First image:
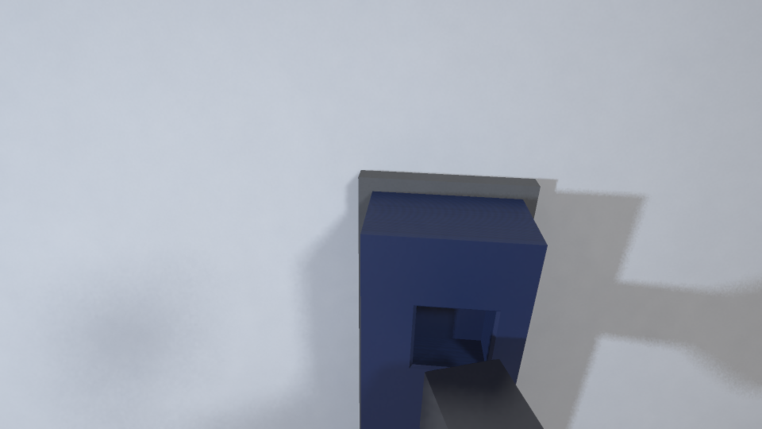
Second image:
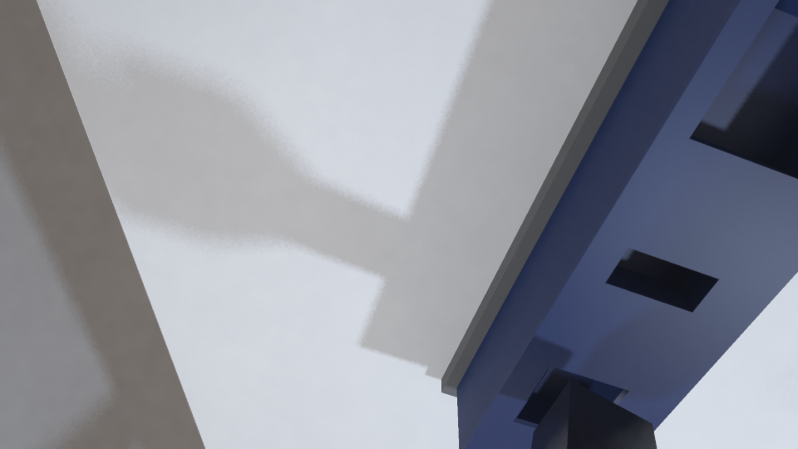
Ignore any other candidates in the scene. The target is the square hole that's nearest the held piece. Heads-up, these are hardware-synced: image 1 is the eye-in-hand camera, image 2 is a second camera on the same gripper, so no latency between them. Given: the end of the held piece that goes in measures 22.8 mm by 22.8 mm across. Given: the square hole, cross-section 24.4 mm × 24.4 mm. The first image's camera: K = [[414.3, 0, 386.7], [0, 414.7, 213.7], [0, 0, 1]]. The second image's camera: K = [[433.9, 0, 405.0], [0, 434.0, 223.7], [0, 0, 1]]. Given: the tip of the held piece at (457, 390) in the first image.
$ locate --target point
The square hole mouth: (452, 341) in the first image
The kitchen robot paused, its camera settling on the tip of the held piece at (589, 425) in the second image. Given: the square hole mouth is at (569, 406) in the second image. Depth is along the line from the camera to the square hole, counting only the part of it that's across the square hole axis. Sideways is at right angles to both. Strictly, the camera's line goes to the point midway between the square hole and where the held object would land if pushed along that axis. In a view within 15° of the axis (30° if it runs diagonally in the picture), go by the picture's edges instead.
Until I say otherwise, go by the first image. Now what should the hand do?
Swing the held piece's rear end 18° left and 3° closer to the camera, pivoting on its leading end. Shift the held piece 7 mm closer to the camera. Then guide it straight in.
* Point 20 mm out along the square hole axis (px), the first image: (457, 393)
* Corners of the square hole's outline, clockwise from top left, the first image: (416, 308), (497, 313), (486, 372), (412, 366)
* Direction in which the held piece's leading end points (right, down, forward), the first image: [-0.24, -0.44, 0.87]
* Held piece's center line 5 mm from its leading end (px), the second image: (589, 438)
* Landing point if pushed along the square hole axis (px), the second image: (576, 390)
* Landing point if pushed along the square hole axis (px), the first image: (454, 358)
